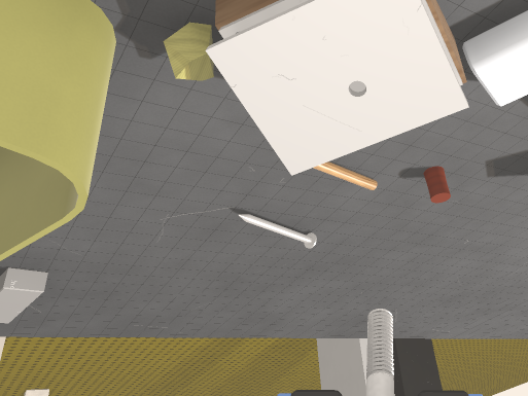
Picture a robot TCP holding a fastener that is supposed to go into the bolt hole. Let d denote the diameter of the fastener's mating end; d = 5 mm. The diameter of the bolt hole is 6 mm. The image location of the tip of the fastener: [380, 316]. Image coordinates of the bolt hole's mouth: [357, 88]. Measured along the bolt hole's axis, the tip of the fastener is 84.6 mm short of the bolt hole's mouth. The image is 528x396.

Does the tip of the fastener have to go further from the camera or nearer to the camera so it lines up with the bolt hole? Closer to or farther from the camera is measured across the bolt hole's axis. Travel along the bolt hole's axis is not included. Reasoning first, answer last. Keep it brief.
Leading end at [380, 316], bolt hole at [357, 88]
Gap along the axis ≈ 84.6 mm
Pushed straight in, it lands at [381, 99]
Its miss has a component of 9.3 px further from the camera
Scale that way ≈ 2.62 px/mm
Offset = 9.3 / 2.62 = 3.5 mm
Answer: nearer
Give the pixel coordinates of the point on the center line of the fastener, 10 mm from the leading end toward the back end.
[380, 363]
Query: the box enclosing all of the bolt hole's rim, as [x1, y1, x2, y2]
[348, 80, 366, 96]
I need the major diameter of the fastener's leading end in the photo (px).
25 px
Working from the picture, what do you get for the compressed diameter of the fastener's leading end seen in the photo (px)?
16 px
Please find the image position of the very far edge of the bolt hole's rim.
[357, 96]
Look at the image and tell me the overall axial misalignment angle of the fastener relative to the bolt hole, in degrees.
0°
